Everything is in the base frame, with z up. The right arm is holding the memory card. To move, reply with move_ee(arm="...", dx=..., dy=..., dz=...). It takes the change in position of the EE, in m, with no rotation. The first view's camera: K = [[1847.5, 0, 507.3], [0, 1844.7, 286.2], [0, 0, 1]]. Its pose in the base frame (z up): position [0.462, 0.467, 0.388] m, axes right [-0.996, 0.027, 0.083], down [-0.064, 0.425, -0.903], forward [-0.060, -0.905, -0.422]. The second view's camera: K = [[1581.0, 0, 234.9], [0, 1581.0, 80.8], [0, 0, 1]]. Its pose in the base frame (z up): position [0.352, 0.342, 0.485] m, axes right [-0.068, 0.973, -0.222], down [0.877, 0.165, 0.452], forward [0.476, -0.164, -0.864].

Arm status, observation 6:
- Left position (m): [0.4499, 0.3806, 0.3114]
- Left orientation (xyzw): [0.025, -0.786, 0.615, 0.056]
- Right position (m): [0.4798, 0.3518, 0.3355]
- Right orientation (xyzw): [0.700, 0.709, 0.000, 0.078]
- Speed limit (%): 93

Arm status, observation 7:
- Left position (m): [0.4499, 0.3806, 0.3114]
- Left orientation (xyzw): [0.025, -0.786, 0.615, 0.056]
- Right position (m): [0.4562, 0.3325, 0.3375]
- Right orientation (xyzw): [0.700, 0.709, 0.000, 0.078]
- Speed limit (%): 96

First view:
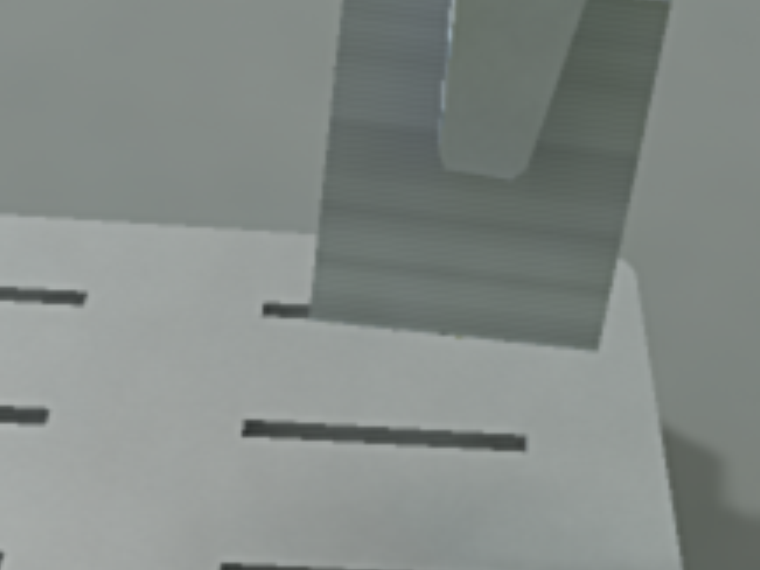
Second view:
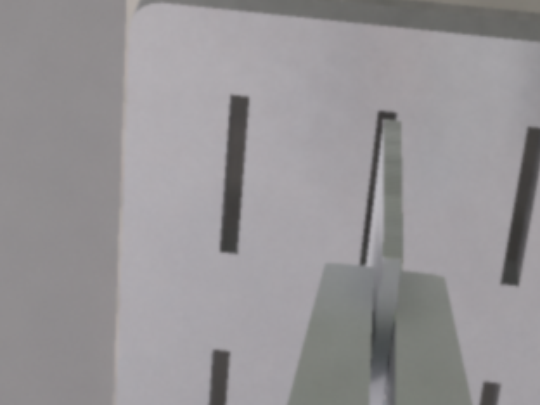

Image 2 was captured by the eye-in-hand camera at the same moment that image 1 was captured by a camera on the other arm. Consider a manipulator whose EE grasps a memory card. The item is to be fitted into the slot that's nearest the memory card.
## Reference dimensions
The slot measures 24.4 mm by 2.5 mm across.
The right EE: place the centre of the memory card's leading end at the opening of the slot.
move_ee(arm="right", dx=0.0051, dy=-0.0016, dz=-0.0113)
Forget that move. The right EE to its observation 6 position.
move_ee(arm="right", dx=0.0236, dy=0.0193, dz=-0.0020)
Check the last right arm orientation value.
[0.700, 0.709, 0.000, 0.078]
